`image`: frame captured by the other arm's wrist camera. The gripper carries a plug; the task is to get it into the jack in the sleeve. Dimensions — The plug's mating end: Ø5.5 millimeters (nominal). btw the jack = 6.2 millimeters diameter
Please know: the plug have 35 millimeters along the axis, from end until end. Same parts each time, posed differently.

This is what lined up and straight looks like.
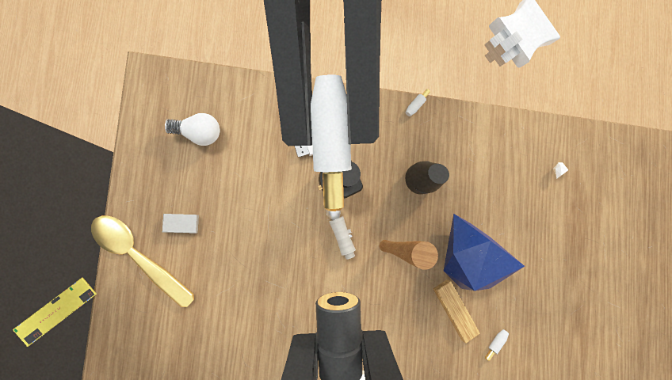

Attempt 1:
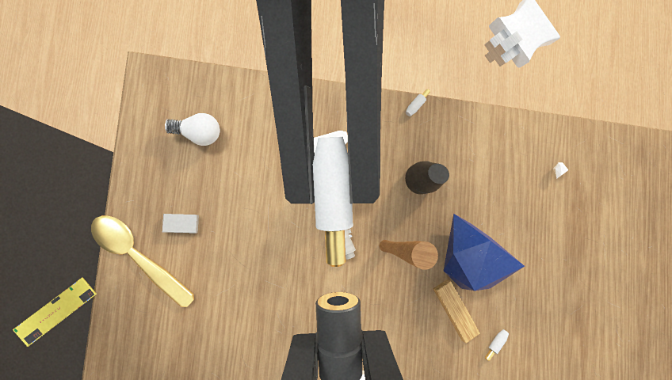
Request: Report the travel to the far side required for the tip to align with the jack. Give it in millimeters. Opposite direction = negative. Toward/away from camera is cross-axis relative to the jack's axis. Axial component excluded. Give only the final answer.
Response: +0.3
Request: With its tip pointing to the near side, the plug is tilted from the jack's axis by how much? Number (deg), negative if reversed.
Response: +0.2
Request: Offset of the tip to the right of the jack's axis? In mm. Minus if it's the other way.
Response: -0.1

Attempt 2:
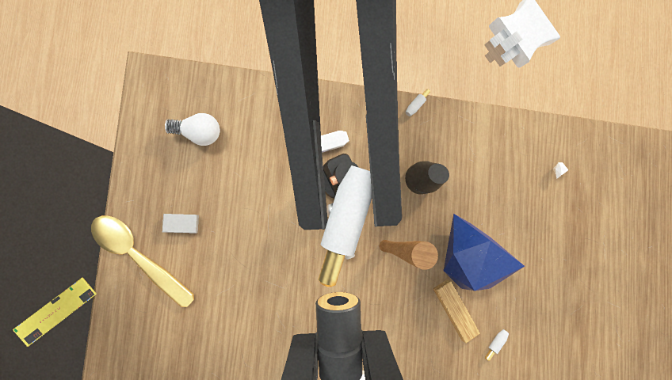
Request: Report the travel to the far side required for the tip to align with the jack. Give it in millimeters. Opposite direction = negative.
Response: -3.7
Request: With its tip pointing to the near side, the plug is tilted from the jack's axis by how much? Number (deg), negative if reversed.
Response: +3.4
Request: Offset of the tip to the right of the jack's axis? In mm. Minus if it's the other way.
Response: -3.2

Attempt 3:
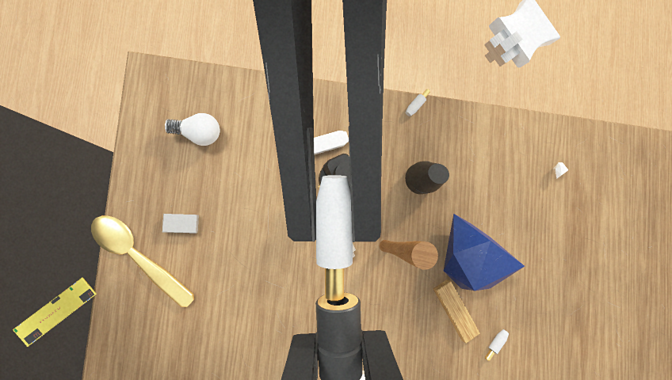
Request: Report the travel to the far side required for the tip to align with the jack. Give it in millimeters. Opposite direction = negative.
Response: -0.8
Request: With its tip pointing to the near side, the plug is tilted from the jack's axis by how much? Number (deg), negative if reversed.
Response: -0.7
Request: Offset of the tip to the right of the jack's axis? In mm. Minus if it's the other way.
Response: -1.0

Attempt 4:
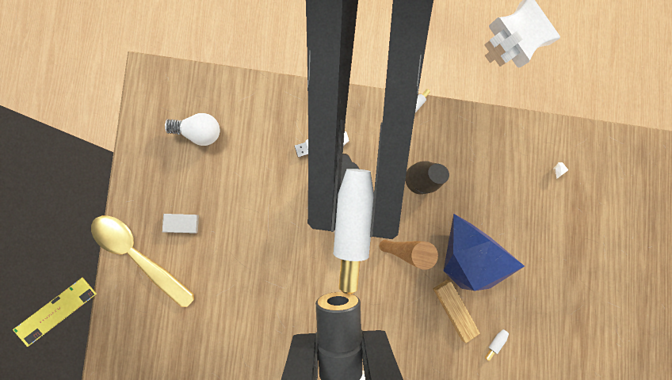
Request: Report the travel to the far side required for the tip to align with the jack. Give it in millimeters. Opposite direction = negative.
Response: -2.4
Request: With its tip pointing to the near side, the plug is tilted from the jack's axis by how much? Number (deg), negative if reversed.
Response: -0.5
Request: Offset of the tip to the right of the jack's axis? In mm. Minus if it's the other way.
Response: +3.0

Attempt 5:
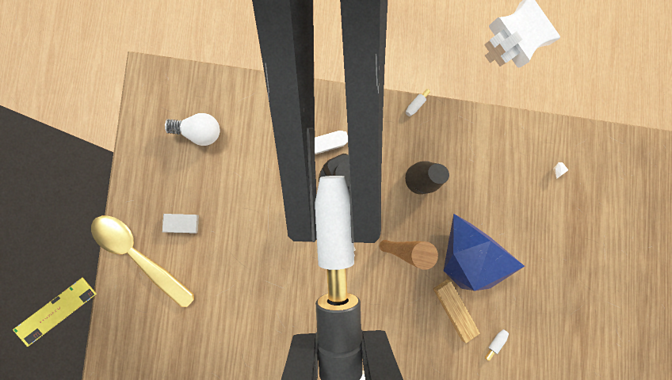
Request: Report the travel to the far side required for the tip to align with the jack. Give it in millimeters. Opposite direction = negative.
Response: -0.1
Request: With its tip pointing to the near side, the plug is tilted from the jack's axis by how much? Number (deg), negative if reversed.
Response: +0.1
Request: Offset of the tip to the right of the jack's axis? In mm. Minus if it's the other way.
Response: 0.0
